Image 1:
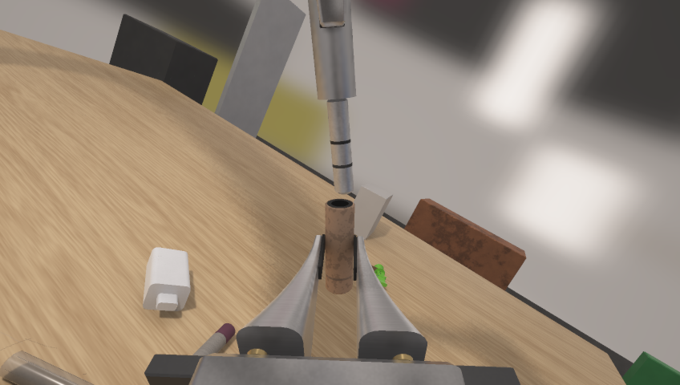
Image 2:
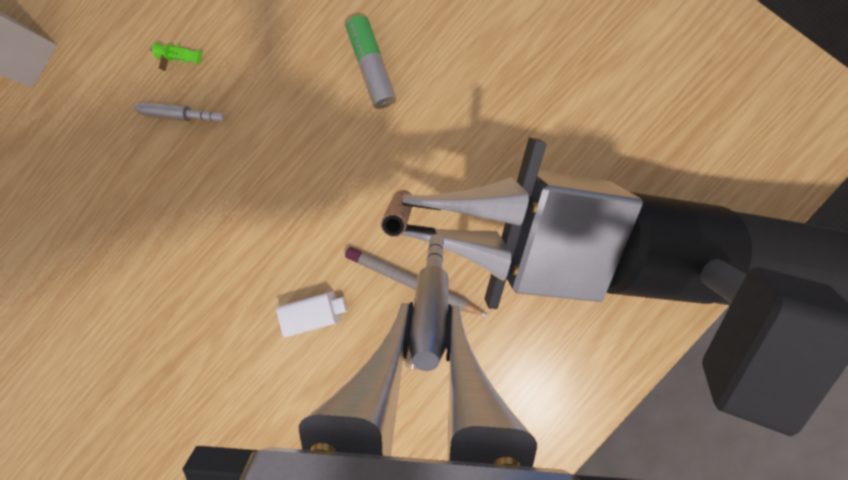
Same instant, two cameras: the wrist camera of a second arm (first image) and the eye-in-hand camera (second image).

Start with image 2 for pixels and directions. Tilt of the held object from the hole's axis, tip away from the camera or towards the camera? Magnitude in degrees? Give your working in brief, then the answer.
If it were straight, the held object would be seen about 23° from end-on
It's seen about 28° from end-on
Its tail end leans 28 - 23 = 5° away from the camera, so its tip points towards the camera
So: 5° towards
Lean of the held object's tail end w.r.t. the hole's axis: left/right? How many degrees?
2° right
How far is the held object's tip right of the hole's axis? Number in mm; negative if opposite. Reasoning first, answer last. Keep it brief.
Tip at [436, 240], hole at [393, 225]
Gap along the axis ≈ 12.0 mm
Pushed straight in, it lands at [437, 229]
Its miss has a component of 44.3 px right
Scale that way ≈ 2.19 px/mm
Offset = 44.3 / 2.19 = 20.2 mm
So: 20.2
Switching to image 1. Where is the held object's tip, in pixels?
[344, 192]
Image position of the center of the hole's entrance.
[339, 203]
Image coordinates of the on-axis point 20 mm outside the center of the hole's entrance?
[340, 154]
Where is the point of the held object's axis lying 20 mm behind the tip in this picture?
[339, 131]
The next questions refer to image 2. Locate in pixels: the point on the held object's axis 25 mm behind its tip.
[433, 271]
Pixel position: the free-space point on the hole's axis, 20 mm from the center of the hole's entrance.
[386, 242]
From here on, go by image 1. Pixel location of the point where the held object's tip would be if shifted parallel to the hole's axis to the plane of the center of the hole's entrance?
[343, 225]
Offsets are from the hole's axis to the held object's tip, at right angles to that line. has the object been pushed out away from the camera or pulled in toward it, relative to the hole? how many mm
pulled in toward the camera, 20.5 mm
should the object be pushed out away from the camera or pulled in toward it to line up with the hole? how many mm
pushed out away from the camera, 20.5 mm
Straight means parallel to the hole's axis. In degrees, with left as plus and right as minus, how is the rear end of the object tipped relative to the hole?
+5°
